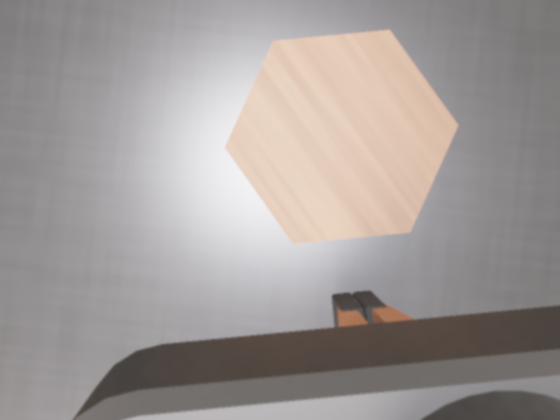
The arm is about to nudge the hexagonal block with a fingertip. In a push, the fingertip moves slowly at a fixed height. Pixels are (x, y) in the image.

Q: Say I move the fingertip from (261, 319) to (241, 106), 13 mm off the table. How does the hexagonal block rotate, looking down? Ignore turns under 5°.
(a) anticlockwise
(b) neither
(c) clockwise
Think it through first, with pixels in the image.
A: In the image, it goes mostly up.
The center of mass is at (338, 137).
The push's line passes left of the center of mass.
Pushing up, left of the center of mass, turns it clockwise.
Answer: c
